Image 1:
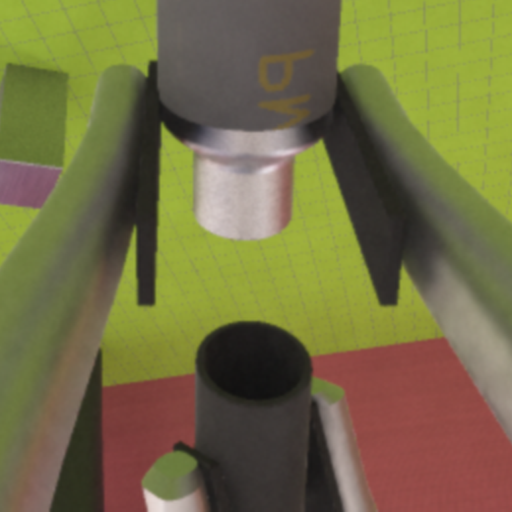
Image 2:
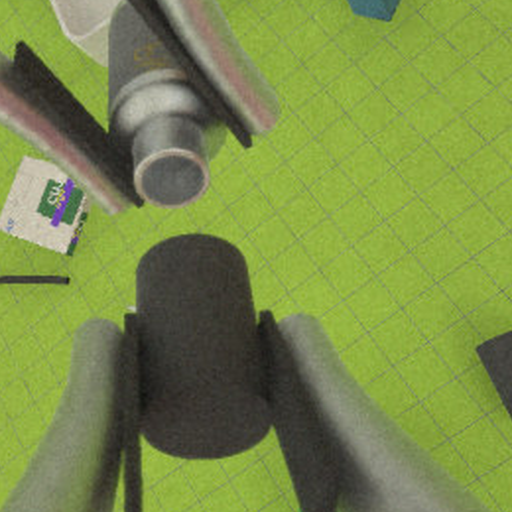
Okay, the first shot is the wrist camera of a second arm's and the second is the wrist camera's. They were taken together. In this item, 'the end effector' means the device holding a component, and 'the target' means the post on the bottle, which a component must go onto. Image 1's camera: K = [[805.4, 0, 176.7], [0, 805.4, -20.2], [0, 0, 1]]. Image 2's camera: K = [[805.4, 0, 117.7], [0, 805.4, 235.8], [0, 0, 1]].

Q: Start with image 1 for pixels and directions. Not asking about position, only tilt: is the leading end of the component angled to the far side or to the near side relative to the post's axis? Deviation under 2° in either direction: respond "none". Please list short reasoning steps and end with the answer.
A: Leading end at [253, 360]
30 mm back along its center line: [248, 500]
If it were straight, that would be at [248, 500]
The difference has a component of 0.0 px to the far side
At about 5.24 px/mm, that's 0.0 / 5.24 = 0.0 mm
Its back end leans asin(0.0 / 30) = 0° that way
Answer: none
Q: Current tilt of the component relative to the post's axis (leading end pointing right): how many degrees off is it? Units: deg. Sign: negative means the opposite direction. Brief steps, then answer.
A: Leading end at [253, 360]
30 mm back along its center line: [248, 500]
If it were straight, that would be at [248, 500]
The difference has a component of 0.0 px left
At about 5.8 px/mm, that's 0.0 / 5.8 = 0.0 mm
Its back end leans asin(0.0 / 30) = 0° that way
Answer: 0
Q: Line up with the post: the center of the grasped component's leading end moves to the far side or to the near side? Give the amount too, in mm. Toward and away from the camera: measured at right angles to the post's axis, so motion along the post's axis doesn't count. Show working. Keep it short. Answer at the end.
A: Image 1: leading end at [253, 360], post at [242, 211]
Image 2: leading end at [191, 273], post at [172, 180]
Let g be the gap along the axis, d the offset away from image 1's camera, and s the offset to the right in image 1
s ≈ 2.5 mm
In image 1 it looks 23.1 mm out along the axis: 0.84 g - 0.55 d + 0.01 s = 23.1
In image 2 it looks 15.9 mm out along the axis: 0.63 g + 0.63 d - 0.45 s = 15.9
Solving: g = 27.3 mm, d = -0.3 mm
Answer: Far side, 0.3 mm
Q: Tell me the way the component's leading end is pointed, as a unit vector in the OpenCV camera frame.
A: [0.00, -0.95, -0.30]
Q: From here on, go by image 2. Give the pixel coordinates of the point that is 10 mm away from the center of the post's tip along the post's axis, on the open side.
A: [175, 214]
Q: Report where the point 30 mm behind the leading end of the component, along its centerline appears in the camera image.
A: [206, 423]
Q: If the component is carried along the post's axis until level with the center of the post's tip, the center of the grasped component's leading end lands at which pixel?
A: [181, 172]
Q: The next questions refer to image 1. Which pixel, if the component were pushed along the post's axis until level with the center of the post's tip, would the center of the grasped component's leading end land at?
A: [258, 214]
